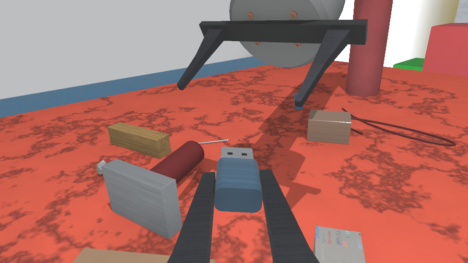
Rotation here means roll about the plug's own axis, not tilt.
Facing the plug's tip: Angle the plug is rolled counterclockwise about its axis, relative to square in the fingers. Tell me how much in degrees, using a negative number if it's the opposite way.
+7

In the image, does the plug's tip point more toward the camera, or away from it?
away

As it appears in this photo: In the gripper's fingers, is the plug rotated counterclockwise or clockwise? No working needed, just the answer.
clockwise
